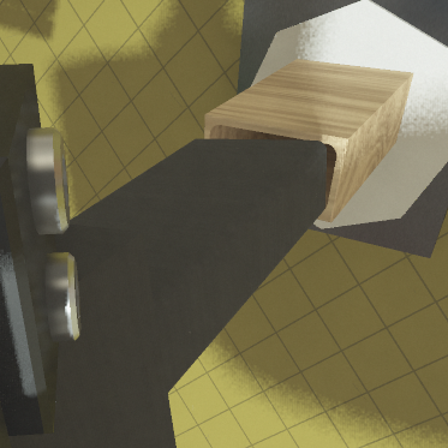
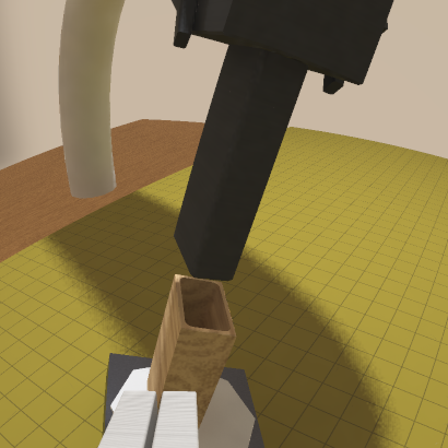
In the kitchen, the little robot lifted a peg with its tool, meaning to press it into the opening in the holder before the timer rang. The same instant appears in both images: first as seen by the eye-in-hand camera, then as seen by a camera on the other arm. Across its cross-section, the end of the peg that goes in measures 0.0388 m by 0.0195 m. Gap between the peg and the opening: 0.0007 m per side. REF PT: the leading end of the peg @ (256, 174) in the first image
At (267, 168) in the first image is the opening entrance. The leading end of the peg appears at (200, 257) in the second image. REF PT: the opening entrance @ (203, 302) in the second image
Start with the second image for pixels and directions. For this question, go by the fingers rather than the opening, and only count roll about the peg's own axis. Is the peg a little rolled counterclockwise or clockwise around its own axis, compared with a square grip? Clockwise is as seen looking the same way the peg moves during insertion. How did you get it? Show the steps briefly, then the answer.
Across its tip, its midline runs from (183, 255) to (218, 259)
Square in the fingers, that would run from (182, 254) to (218, 261)
So it's rolled about 9° counterclockwise
Answer: counterclockwise
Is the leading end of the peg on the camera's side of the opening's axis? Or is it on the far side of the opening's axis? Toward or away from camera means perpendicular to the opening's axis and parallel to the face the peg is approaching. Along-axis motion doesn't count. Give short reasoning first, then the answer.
The second image: tip at (200, 257), opening at (203, 302)
The first image: tip at (256, 174), opening at (267, 168)
Let g be the gap along the axis, d the offset away from the second image's camera, and s the offset to the right in the second image
s ≈ -7.4 mm
In the second image it looks 18.9 mm out along the axis: 0.85 g + 0.53 d + 0.01 s = 18.9
In the first image it looks -0.6 mm across the axis (down is positive): 0.9 d + 0.44 s = -0.6
Solving: g = 20.5 mm, d = 3.0 mm
Answer: far side
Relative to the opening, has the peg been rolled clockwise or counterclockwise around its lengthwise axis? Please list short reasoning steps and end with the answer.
Across its tip, its midline runs from (183, 255) to (218, 259)
Matched to the opening, that would run from (182, 254) to (218, 261)
So it's rolled about 9° counterclockwise
Answer: counterclockwise
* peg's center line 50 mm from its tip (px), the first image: (164, 253)
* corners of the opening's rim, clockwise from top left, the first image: (210, 123), (338, 145), (325, 215), (206, 187)
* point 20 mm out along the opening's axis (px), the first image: (239, 192)
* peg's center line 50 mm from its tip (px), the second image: (233, 153)
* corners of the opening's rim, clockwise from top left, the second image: (179, 276), (218, 283), (231, 332), (185, 325)
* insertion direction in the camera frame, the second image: [-0.27, 0.77, 0.58]
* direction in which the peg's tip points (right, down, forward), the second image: [-0.27, 0.77, 0.58]
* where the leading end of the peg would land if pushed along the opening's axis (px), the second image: (189, 294)
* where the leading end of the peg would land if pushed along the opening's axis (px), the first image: (284, 150)
